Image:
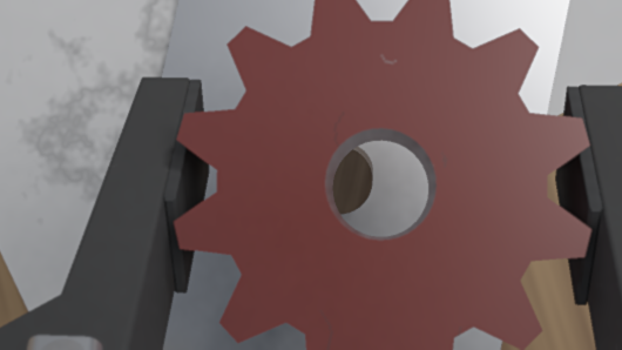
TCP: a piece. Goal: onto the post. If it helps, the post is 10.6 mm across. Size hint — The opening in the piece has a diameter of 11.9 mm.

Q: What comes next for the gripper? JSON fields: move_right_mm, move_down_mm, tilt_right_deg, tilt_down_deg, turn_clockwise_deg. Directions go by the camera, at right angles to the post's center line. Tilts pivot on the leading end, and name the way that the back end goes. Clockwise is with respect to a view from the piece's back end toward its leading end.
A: {"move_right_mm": -6.3, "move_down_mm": 0.5, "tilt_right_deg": 0, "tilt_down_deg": 4, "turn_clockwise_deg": 0}
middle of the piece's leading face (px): (380, 188)
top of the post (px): (338, 180)
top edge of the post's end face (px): (338, 145)
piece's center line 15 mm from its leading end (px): (380, 185)
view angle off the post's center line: 2.9°
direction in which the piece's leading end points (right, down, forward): [0.06, 0.15, 0.99]
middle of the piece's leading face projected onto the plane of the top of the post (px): (379, 177)
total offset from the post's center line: 6.3 mm
